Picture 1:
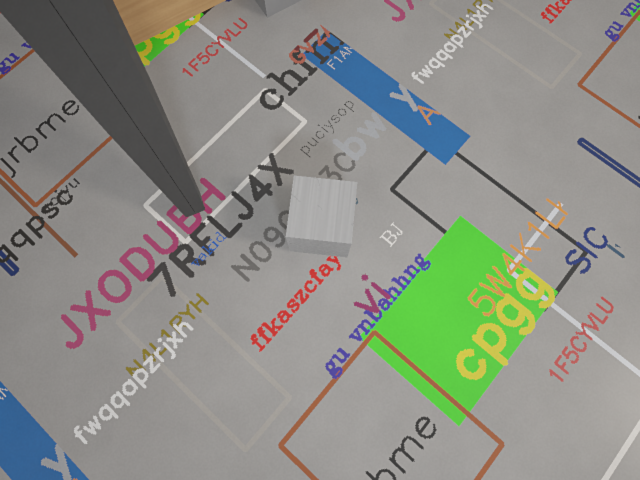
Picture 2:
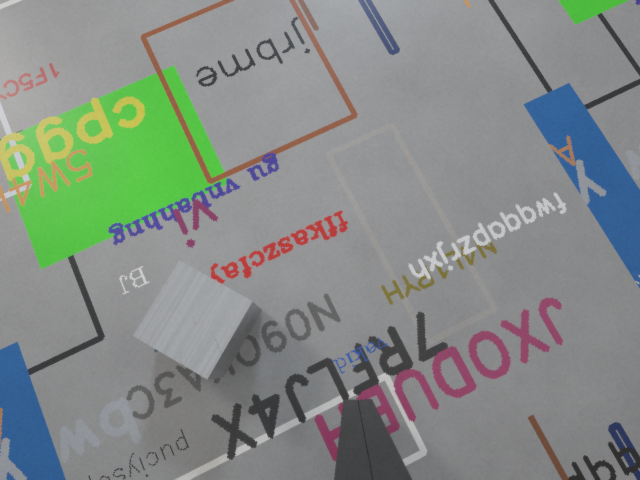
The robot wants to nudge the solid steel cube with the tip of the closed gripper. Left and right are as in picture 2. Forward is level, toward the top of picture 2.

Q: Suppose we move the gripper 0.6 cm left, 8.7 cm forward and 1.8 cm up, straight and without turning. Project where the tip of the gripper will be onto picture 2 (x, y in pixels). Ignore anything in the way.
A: [337, 134]

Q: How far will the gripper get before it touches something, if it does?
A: All the way
